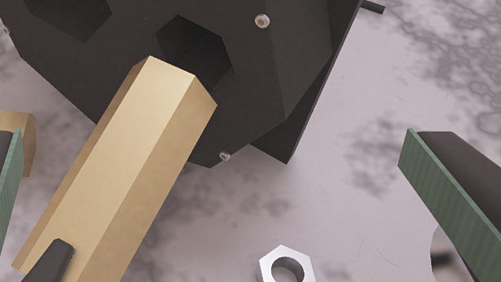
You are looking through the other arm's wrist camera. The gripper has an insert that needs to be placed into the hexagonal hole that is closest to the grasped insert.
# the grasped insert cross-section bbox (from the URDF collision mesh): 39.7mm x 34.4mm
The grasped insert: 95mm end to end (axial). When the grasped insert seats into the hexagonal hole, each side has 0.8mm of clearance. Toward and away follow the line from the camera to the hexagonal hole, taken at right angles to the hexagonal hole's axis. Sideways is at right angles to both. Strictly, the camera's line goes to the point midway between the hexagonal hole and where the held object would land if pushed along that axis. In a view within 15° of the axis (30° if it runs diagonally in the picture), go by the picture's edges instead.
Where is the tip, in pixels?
(174, 85)
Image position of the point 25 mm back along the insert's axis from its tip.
(144, 135)
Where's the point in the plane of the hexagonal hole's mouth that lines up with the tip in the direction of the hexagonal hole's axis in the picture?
(197, 58)
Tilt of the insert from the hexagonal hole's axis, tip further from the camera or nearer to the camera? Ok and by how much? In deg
Nearer, 12°
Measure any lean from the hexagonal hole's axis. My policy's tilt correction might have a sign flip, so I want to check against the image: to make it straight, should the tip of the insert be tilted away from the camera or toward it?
The tip should be tilted away from the camera.
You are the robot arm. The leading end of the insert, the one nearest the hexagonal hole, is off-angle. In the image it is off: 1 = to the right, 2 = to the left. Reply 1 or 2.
2
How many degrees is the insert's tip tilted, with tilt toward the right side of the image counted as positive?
-10°
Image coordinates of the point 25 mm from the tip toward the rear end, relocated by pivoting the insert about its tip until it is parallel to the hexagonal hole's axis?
(139, 125)
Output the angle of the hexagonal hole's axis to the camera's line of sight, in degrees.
53°
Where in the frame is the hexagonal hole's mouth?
(193, 56)
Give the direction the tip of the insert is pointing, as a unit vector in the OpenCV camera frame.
[0.49, -0.83, 0.26]
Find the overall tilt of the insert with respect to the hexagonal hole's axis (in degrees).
15°
